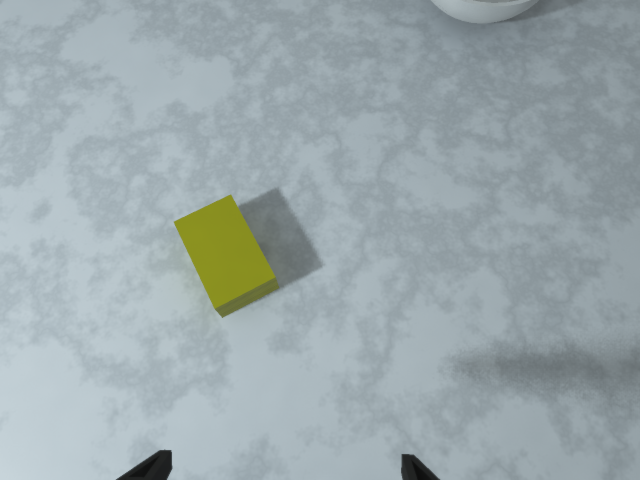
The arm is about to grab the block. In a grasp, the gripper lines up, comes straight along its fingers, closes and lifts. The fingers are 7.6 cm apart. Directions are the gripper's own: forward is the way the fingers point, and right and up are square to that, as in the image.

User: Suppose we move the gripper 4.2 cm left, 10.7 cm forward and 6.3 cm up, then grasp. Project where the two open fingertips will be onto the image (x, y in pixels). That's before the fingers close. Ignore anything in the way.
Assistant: (157, 234) and (297, 235)

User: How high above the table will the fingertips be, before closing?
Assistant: 1.9 cm

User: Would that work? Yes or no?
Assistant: No

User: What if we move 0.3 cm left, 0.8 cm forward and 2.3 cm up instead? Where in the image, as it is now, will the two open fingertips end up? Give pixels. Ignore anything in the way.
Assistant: (167, 382) and (389, 385)

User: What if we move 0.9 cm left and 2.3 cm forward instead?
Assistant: (168, 423) and (368, 426)
